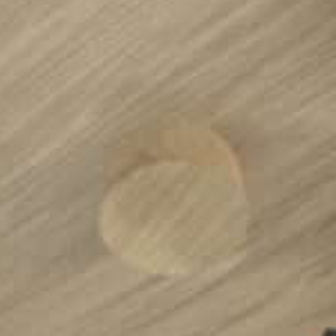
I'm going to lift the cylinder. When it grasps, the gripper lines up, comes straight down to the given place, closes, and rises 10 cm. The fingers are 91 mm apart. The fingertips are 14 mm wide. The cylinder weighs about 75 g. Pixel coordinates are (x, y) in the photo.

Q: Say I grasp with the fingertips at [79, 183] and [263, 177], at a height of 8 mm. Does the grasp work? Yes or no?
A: Yes
